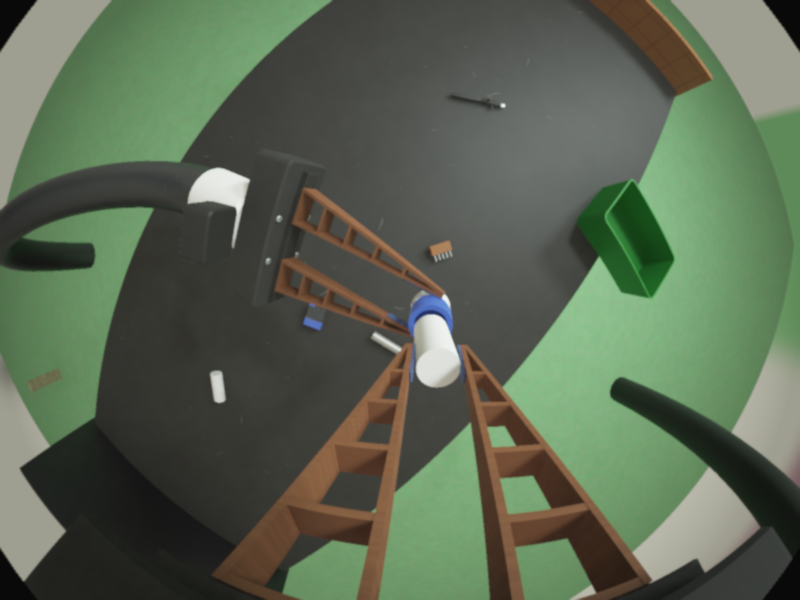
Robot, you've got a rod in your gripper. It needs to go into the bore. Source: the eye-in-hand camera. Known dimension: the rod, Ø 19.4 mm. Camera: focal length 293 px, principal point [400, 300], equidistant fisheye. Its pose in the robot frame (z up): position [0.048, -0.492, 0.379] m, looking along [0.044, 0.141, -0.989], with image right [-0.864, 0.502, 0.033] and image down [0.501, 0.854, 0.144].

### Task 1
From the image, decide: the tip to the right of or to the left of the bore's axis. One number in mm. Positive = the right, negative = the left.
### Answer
0.1
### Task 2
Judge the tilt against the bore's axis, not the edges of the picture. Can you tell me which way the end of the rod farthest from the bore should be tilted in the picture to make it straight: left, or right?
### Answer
Left
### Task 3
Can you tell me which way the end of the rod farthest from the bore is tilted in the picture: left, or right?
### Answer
Right
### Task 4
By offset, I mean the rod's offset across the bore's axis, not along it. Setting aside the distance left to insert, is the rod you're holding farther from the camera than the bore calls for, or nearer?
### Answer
Nearer
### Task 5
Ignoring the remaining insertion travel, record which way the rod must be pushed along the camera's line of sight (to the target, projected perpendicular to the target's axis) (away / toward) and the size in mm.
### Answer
Away, 2.0 mm
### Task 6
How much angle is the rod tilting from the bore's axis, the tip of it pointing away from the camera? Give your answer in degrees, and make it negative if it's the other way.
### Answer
6.7
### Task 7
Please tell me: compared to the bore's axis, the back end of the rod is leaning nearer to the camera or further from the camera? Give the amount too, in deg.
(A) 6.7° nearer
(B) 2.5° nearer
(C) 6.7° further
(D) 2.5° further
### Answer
A
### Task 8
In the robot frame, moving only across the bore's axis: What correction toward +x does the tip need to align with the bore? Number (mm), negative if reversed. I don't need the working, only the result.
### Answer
0.9
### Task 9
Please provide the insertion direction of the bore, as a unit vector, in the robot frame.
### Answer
[-0.22, -0.14, -0.96]
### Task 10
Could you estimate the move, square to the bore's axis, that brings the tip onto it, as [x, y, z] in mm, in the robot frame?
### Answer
[0.9, 1.7, -0.5]
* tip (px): [430, 330]
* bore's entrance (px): [430, 325]
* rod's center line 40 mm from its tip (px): [437, 362]
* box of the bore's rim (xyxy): [413, 309, 447, 340]
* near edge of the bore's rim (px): [430, 309]
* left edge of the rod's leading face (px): [414, 331]
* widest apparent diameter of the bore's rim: 34 px
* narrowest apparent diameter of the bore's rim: 30 px
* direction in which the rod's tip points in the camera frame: [0.02, -0.26, 0.97]
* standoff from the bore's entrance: 10.8 mm
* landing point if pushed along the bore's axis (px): [430, 322]
